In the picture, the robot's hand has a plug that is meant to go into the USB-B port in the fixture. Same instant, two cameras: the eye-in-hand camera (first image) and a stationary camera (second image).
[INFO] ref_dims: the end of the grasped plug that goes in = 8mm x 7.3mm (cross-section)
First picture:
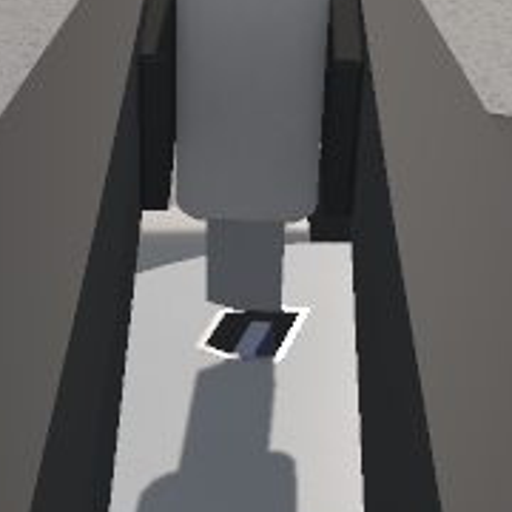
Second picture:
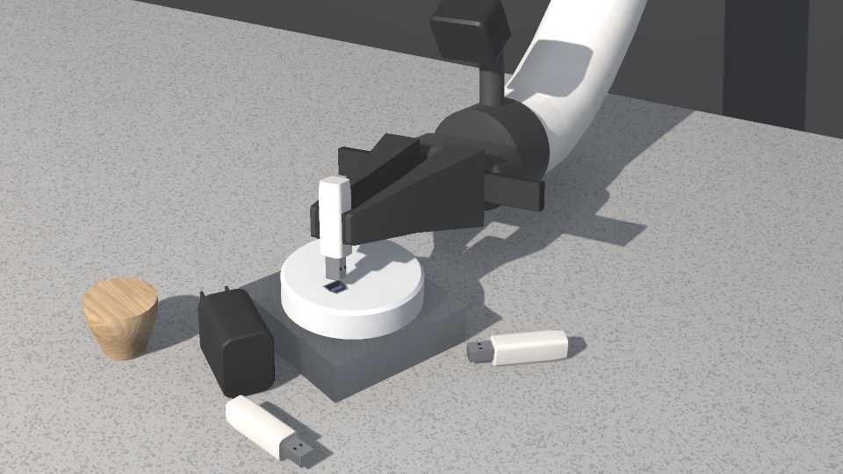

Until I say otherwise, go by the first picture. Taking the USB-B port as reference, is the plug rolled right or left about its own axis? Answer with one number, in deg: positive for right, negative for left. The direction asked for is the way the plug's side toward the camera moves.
18
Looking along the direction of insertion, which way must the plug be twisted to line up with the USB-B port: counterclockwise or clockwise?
clockwise
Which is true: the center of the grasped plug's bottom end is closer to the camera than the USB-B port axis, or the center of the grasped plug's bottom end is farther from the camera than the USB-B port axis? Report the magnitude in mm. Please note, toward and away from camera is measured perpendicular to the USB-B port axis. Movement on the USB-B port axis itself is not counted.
Closer, 0.2 mm
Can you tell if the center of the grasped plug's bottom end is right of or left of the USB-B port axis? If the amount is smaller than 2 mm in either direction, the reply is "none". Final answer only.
none
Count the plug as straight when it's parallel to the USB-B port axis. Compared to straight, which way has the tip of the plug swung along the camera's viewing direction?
Away from the camera
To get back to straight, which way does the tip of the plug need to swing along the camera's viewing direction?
Toward the camera
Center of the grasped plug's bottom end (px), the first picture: (243, 285)
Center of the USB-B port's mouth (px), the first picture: (251, 331)
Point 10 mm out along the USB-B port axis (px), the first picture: (238, 244)
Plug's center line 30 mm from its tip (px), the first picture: (252, 21)
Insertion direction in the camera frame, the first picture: [0.13, 0.92, 0.37]
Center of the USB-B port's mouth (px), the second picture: (336, 287)
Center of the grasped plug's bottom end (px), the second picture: (336, 277)
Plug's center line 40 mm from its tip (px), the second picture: (334, 198)
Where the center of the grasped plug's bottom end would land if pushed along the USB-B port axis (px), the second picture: (336, 286)
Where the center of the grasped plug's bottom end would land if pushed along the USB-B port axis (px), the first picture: (250, 332)
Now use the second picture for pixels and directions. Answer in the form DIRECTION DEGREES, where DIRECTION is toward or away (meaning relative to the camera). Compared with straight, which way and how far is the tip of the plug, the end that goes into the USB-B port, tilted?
toward 13
